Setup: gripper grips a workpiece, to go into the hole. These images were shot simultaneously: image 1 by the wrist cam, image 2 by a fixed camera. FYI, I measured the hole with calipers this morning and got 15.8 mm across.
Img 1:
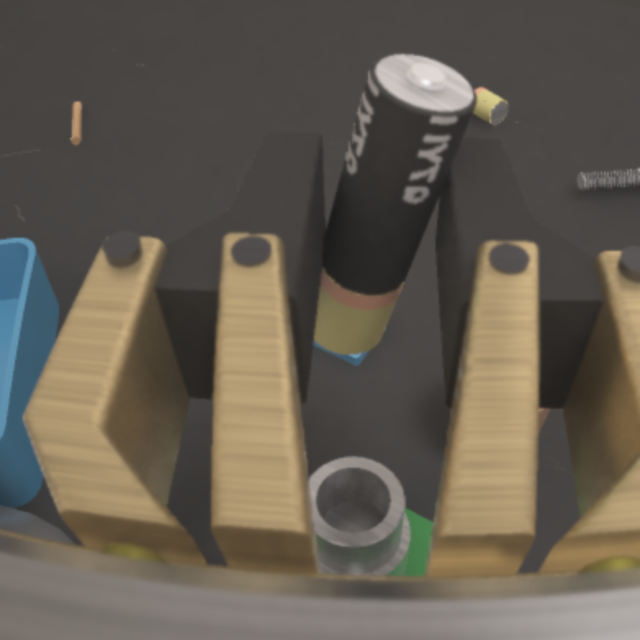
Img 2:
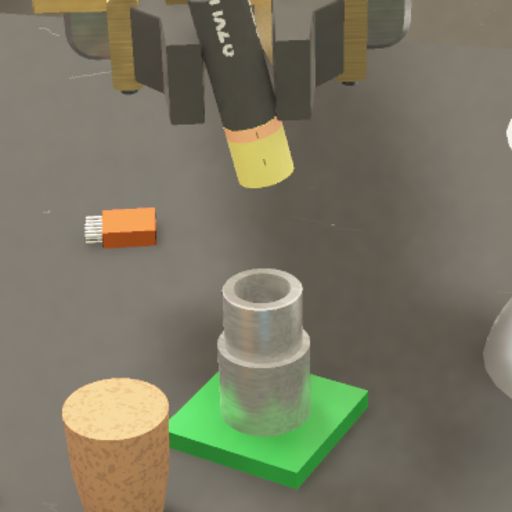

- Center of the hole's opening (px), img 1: (353, 499)
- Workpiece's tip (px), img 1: (343, 322)
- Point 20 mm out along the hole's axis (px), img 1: (351, 452)
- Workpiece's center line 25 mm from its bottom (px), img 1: (377, 221)
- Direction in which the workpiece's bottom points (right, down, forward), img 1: [-0.26, 0.71, 0.65]
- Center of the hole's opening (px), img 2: (262, 288)
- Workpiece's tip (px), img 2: (266, 175)
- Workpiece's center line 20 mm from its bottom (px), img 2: (246, 103)
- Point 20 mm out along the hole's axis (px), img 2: (260, 223)
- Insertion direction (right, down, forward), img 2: [0.05, 0.82, 0.58]
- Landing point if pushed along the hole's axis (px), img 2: (270, 314)
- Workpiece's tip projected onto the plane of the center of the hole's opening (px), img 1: (347, 444)

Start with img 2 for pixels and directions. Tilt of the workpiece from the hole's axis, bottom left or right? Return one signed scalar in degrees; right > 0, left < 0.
13

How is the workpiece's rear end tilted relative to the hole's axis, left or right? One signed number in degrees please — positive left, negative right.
13

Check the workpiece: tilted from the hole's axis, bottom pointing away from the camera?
No

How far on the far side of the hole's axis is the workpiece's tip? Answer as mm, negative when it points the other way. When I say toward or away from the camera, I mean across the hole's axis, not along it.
-14
